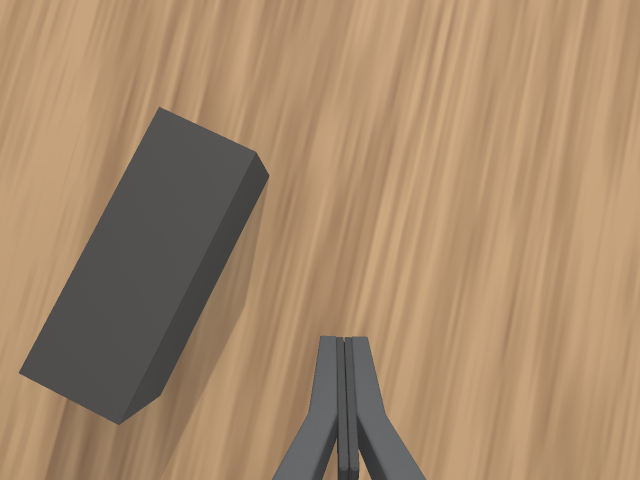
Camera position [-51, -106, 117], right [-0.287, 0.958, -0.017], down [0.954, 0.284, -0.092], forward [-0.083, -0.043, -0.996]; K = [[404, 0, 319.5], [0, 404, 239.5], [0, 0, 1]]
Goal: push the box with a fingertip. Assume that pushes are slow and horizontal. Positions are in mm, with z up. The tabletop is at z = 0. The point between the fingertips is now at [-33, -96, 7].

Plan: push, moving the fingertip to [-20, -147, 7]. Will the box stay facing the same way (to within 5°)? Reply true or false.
false
